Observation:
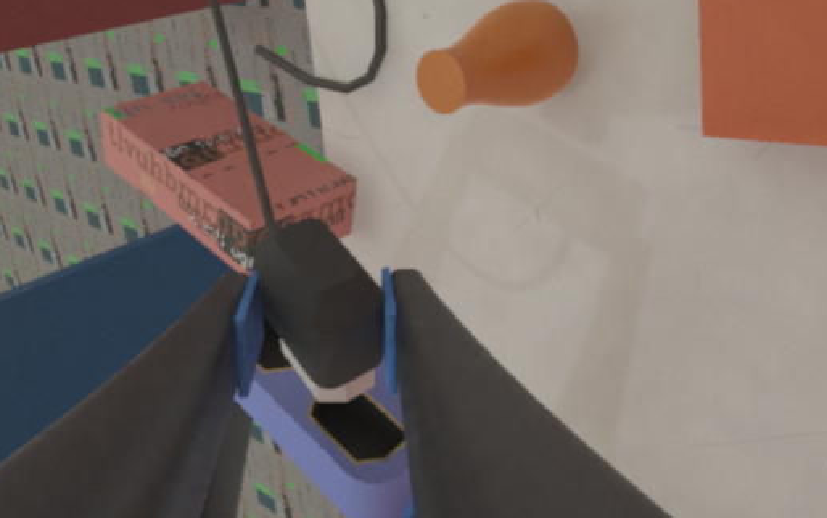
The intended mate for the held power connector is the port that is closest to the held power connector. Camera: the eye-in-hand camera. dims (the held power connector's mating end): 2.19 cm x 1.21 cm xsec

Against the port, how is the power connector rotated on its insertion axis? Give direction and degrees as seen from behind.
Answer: Clockwise 9°
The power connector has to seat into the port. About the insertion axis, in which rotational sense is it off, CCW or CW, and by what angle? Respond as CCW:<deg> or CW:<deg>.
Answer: CW:9
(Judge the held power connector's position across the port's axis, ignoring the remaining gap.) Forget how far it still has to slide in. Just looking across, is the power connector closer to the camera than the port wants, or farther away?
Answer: farther away
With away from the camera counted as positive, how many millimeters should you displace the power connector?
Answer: -8.0 mm
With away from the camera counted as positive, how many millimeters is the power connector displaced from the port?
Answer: 8.0 mm
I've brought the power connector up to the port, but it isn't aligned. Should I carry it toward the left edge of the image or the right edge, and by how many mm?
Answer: The right edge, 5.6 mm
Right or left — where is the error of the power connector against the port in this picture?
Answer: Left
